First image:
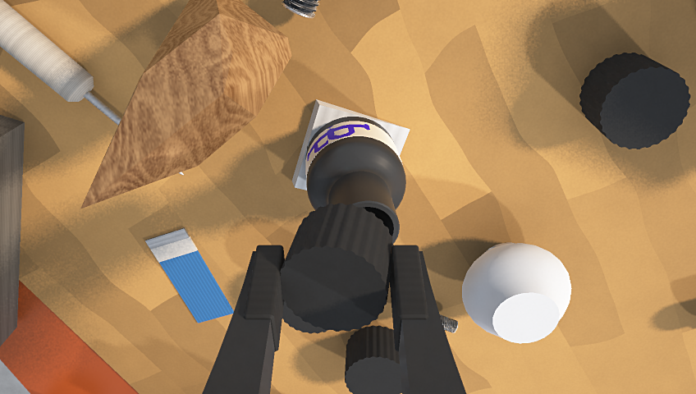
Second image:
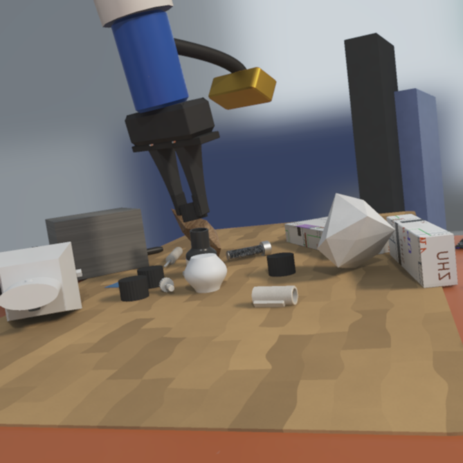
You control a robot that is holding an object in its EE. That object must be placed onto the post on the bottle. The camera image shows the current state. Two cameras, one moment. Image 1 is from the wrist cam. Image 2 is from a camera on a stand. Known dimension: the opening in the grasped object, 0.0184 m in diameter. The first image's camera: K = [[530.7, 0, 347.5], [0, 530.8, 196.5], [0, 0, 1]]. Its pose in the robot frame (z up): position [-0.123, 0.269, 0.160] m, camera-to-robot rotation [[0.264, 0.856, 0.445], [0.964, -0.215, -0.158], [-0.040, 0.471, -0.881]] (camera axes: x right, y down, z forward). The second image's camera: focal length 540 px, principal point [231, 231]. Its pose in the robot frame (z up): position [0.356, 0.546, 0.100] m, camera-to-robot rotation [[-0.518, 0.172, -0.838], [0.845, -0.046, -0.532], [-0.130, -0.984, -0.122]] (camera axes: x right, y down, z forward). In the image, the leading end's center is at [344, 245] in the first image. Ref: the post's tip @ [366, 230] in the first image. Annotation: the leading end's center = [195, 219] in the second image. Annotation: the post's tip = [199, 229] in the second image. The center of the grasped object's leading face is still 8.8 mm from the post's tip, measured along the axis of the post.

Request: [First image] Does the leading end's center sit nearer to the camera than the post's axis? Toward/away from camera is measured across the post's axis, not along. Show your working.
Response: The first image: leading end at [344, 245], post at [366, 230]
The second image: leading end at [195, 219], post at [199, 229]
Let g be the gap along the axis, d the offset away from the first image's camera, and s the offset to the right in the first image
s ≈ -5.8 mm
In the first image it looks 2.3 mm out along the axis: 0.57 g + 0.82 d + 0.03 s = 2.3
In the second image it looks 10.0 mm out along the axis: 0.97 g - 0.17 d - 0.16 s = 10.0
Solving: g = 8.8 mm, d = -3.1 mm
Answer: yes
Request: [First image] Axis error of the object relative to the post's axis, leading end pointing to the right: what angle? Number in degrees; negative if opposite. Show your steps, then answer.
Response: Leading end at [344, 245]
10 mm back along its center line: [337, 271]
If it were straight, that would be at [348, 271]
The difference has a component of 10.8 px to the left
At about 4.46 px/mm, that's 10.8 / 4.46 = 2.4 mm
Its tail end leans asin(2.4 / 10) = 14° that way, so its leading end points to the right
Answer: 14
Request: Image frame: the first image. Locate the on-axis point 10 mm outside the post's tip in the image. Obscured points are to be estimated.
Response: [370, 254]
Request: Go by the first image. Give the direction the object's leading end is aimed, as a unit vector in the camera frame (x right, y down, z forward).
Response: [0.16, -0.51, 0.84]
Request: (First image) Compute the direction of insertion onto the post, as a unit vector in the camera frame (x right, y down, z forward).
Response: [-0.09, -0.50, 0.86]
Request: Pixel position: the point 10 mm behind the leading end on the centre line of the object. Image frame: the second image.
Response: [193, 209]
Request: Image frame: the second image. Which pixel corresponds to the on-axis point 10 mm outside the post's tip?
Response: [198, 219]
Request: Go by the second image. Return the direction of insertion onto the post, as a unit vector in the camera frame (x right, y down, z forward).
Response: [0.07, 0.97, 0.24]
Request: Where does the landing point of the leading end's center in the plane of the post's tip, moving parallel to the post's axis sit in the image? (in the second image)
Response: [196, 228]
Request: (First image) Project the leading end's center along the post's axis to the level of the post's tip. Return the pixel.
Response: [342, 225]
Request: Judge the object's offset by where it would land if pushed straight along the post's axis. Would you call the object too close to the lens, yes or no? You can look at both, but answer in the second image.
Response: No
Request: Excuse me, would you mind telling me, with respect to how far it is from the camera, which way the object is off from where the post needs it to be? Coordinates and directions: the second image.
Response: Too far from the camera
